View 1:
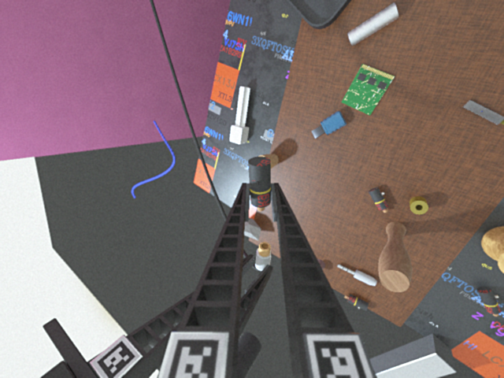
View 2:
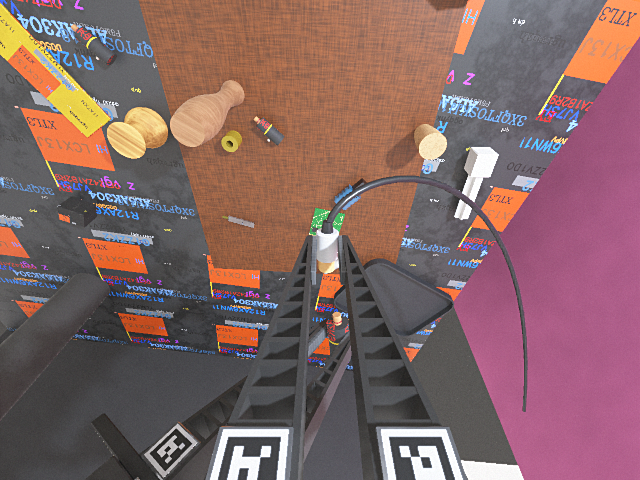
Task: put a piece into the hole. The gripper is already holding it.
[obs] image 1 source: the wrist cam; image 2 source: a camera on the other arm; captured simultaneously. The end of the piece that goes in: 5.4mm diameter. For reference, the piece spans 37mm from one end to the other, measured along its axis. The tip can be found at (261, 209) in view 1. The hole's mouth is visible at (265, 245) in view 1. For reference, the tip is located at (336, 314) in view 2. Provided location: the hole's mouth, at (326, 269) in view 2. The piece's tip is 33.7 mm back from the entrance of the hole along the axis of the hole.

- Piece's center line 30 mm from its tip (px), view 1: (259, 171)
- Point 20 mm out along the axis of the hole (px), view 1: (267, 227)
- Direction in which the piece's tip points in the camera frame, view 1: [0.05, 0.83, 0.56]
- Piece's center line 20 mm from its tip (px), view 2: (338, 338)
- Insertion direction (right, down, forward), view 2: [0.01, -0.88, -0.47]
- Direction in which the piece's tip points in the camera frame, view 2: [-0.10, -0.90, -0.43]
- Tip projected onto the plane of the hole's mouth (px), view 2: (338, 269)
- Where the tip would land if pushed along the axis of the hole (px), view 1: (257, 241)
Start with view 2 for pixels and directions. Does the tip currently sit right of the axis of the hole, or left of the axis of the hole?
Right
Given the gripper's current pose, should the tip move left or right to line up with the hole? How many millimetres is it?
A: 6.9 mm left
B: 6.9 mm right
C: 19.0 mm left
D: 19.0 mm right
A
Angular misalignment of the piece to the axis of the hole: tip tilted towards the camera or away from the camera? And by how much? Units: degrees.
Away, 2 degrees
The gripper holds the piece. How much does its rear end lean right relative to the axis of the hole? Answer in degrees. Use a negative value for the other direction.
+6
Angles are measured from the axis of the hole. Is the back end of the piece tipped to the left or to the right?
right
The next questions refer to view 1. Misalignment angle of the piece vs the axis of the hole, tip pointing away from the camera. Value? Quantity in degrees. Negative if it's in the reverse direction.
-1
